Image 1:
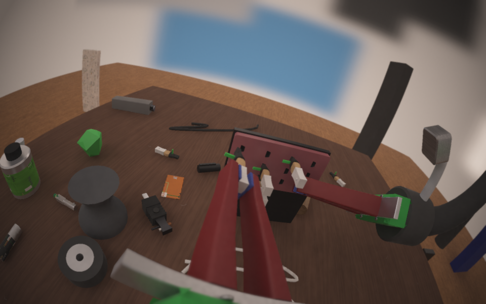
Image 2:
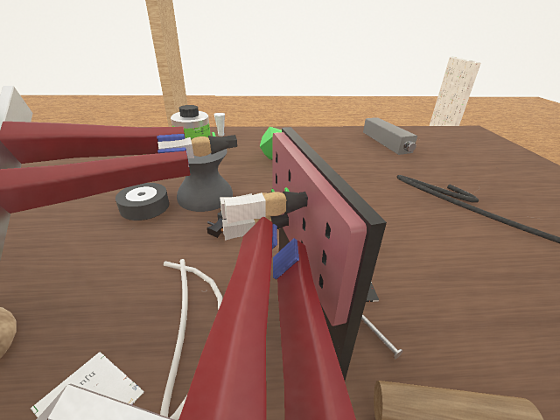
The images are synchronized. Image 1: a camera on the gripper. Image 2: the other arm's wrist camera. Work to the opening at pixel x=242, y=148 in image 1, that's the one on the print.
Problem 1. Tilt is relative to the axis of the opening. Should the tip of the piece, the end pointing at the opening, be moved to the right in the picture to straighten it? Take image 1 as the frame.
Yes

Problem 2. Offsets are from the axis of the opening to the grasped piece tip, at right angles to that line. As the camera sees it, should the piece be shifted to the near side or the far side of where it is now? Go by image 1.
the far side

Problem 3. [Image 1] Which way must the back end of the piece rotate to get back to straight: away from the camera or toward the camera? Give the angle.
Toward the camera, 3°

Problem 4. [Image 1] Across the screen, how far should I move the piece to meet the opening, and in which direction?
4.5 mm to the right

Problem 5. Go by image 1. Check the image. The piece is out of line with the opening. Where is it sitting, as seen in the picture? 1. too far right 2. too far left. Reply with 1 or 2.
2
